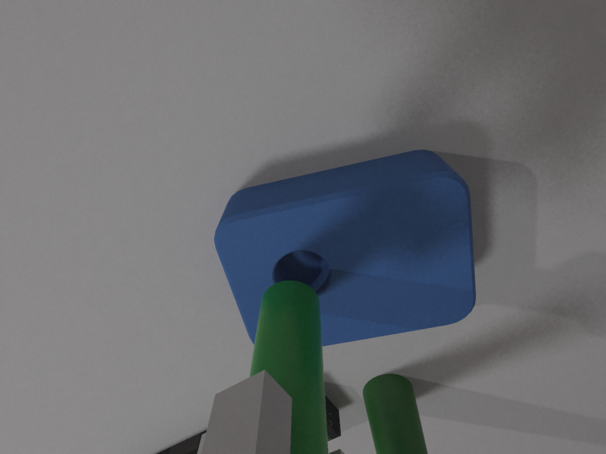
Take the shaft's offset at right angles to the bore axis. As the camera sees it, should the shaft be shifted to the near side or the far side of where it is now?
the near side
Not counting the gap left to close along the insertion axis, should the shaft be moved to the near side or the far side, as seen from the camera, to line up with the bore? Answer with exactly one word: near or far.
near
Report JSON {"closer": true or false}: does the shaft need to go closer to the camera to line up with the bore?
{"closer": true}
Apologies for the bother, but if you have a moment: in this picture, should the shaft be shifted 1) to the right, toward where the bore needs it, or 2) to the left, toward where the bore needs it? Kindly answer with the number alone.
1
